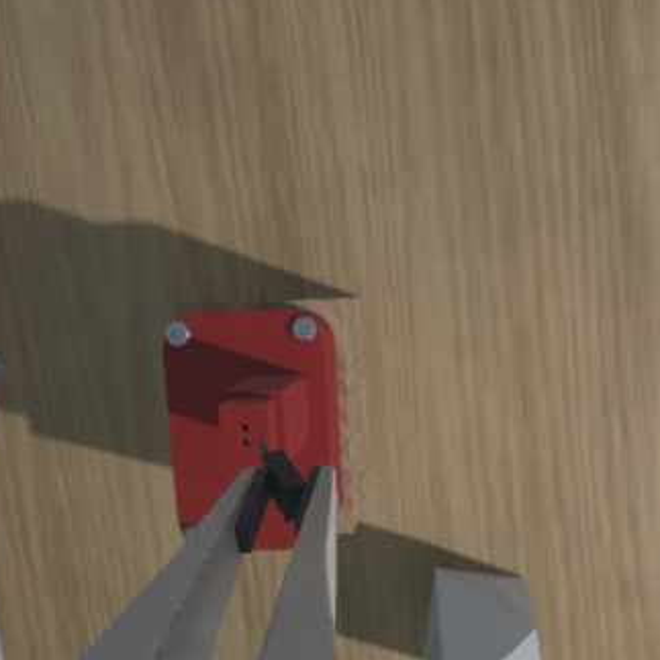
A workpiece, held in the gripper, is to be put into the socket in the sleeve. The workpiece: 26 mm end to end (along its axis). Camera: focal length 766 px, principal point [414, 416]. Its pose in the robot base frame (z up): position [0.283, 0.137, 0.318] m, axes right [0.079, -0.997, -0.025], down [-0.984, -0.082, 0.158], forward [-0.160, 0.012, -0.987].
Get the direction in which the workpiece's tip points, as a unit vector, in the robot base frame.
[0.19, 0.46, -0.87]
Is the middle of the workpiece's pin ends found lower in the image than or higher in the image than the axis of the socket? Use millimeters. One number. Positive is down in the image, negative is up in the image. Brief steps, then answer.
Tip at [262, 450], socket at [244, 435]
Gap along the axis ≈ 10.3 mm
Pushed straight in, it lands at [272, 441]
Its miss has a component of 6.3 px down in the image
Scale that way ≈ 4.14 px/mm
Offset = 6.3 / 4.14 = 1.5 mm
Final answer: 1.5
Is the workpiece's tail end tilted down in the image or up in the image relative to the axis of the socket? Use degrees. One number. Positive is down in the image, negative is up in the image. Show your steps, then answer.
Tip at [262, 450]
20 mm back along its center line: [287, 490]
If it were straight, that would be at [240, 470]
The difference has a component of 22.2 px down in the image
At about 4.85 px/mm, that's 22.2 / 4.85 = 4.6 mm
Its tail end leans asin(4.6 / 20) = 13° that way, so its tip points up in the image
Final answer: 13
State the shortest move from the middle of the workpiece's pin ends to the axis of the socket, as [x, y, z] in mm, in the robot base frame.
[1.0, 6.7, 0.0]
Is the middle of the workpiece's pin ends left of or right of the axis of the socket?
right
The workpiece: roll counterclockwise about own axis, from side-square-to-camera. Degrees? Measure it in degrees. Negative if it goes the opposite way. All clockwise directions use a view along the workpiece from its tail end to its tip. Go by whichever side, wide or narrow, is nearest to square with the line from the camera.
-24
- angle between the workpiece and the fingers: 26°
